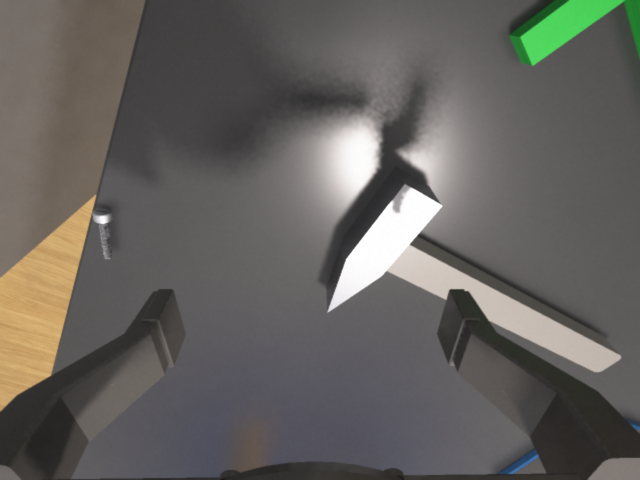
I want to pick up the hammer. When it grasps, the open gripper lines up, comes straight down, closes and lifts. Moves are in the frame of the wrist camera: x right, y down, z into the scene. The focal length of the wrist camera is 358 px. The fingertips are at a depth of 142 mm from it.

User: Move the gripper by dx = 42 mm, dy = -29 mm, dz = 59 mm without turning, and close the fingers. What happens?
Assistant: It's held firmly, and lifts cleanly.
